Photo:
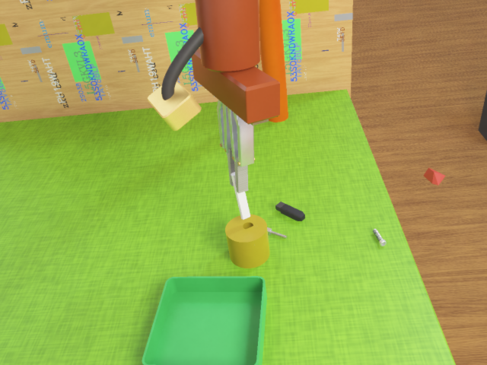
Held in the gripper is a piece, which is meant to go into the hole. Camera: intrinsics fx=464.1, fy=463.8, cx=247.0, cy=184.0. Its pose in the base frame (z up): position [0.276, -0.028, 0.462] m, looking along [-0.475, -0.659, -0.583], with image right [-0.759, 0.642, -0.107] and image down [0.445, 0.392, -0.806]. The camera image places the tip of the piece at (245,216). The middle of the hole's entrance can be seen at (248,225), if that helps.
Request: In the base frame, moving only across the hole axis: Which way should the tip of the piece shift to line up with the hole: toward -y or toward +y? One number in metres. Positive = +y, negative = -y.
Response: 0.0037
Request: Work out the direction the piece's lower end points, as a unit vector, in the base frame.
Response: [0.03, 0.17, -0.99]
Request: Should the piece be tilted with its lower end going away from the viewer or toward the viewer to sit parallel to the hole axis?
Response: Away
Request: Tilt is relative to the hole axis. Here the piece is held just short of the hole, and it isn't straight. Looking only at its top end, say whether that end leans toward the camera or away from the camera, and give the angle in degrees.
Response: Away from the camera, 9°
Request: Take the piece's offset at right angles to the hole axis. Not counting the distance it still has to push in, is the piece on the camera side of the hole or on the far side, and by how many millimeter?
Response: On the far side, 3.6 mm.
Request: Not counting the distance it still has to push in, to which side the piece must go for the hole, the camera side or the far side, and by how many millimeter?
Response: To the camera side, 3.6 mm.
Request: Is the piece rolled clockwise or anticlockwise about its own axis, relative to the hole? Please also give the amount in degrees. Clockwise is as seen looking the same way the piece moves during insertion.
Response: Unclear from this view: somewhere between 33° clockwise and 5° anticlockwise. A closer look or another angle would help.
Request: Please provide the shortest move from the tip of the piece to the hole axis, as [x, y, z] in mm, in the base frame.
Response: [1.0, 3.7, 0.0]
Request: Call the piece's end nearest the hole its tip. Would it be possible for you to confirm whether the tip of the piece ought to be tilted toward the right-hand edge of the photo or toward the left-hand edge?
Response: It ought to be tilted toward the left-hand edge.
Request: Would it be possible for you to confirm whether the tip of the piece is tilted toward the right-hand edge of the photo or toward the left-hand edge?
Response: It is tilted toward the right-hand edge.
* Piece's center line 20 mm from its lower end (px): (242,204)
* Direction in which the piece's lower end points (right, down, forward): [0.19, 0.87, 0.45]
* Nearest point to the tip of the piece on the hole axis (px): (246,218)
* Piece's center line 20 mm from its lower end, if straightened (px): (244,205)
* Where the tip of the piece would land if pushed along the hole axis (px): (246,224)
